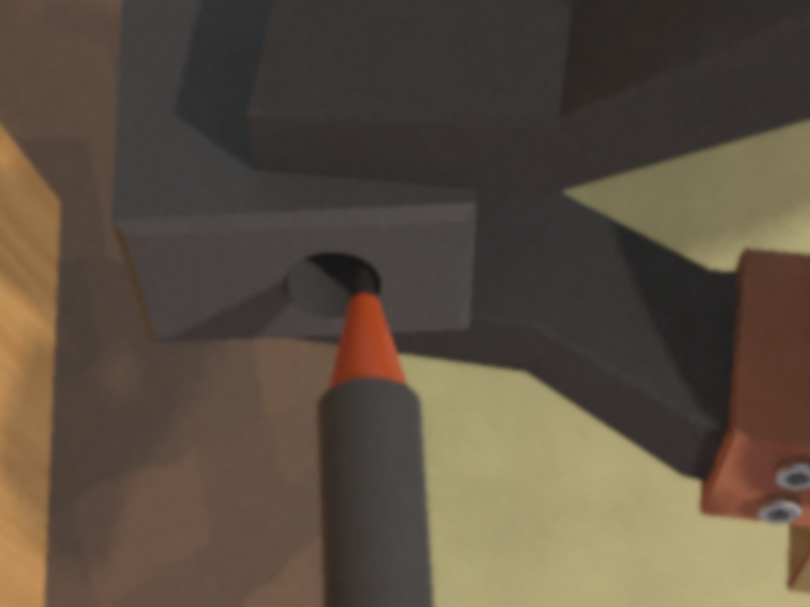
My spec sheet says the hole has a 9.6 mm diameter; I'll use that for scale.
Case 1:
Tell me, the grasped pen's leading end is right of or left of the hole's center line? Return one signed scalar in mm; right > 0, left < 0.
3

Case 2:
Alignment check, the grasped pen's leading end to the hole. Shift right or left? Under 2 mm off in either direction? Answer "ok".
Left

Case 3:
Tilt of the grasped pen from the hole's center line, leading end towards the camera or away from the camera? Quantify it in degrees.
0.8° towards

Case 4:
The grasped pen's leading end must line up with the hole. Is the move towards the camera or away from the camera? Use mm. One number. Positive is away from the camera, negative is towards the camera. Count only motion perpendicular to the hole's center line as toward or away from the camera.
7
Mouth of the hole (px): (332, 286)
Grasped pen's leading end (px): (362, 270)
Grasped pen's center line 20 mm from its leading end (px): (371, 463)
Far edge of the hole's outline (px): (333, 317)
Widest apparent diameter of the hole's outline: 99 px
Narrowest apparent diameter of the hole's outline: 66 px
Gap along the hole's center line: 4 mm
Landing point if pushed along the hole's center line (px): (361, 237)
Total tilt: 1.1°
